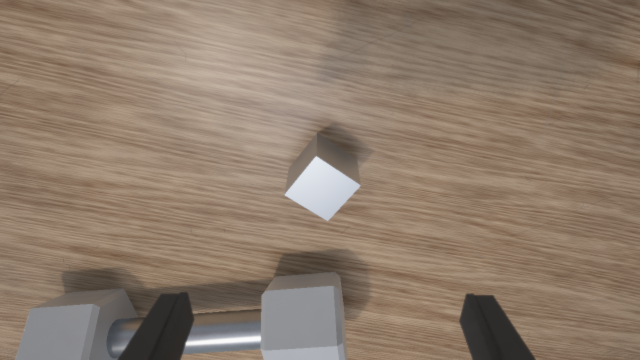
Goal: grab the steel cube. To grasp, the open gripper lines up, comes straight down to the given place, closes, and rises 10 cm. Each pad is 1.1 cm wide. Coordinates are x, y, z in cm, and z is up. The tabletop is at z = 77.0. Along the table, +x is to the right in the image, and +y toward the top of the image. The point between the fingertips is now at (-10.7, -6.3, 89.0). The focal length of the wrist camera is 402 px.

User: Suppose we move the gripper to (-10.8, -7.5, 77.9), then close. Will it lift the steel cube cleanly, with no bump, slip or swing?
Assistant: No.

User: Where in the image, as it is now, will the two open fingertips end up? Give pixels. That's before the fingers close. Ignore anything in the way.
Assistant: (253, 155) and (393, 155)

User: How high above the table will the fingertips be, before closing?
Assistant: 0.9 cm

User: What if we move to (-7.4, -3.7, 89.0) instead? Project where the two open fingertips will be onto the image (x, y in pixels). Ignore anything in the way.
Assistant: (310, 230) and (621, 231)

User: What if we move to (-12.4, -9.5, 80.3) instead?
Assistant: (217, 211) and (364, 212)
